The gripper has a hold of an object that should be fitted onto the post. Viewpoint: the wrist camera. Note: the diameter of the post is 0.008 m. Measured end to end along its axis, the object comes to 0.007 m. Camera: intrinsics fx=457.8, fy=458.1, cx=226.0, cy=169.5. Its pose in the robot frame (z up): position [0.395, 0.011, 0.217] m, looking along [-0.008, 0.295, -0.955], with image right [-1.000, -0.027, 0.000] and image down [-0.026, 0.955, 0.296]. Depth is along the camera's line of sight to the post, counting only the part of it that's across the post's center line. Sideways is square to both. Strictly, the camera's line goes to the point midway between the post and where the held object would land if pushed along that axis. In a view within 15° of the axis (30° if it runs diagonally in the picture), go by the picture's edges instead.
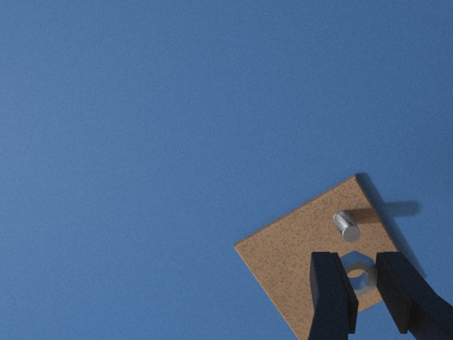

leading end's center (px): (353,267)
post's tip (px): (351,234)
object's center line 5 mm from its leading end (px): (356,276)
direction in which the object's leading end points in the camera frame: [0.04, -0.40, 0.92]
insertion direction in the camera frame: [0.00, -0.30, 0.96]
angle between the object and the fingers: 3°
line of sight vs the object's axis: 37°
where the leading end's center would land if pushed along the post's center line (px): (330,225)
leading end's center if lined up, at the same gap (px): (378,278)
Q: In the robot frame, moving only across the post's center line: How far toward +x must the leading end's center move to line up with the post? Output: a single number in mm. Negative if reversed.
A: -9.2
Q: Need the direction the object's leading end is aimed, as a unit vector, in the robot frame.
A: [-0.04, -0.11, -0.99]
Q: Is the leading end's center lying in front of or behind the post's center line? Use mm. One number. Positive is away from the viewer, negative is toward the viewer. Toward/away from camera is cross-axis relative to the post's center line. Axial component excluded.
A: -8.2
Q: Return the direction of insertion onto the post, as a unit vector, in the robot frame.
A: [0.00, 0.00, -1.00]
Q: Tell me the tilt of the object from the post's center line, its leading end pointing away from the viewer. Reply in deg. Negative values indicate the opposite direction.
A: -4
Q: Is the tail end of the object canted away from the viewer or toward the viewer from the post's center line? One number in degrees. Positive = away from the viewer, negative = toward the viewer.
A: 4
